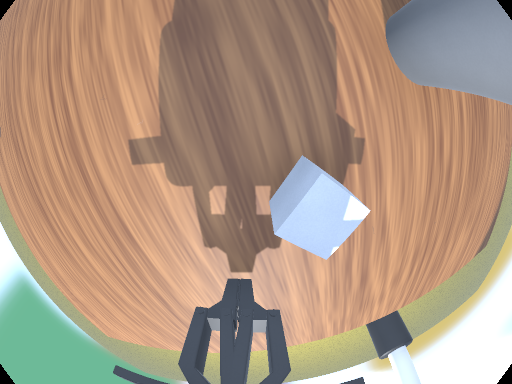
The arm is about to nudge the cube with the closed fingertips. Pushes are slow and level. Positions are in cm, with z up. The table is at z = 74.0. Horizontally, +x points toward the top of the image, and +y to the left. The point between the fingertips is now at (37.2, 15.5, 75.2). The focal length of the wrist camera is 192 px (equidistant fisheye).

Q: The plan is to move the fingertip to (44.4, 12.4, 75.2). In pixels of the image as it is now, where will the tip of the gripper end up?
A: (296, 191)

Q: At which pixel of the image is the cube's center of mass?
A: (315, 206)

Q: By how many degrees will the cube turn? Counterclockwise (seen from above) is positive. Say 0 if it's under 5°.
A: -22

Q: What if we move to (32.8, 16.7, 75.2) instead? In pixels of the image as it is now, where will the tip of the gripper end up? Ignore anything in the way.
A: (229, 316)

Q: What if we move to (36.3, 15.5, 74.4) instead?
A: (241, 285)

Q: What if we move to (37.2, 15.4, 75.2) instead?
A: (241, 286)

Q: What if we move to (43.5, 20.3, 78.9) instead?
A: (118, 246)

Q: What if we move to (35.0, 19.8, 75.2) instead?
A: (189, 299)

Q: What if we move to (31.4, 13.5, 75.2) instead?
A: (266, 323)
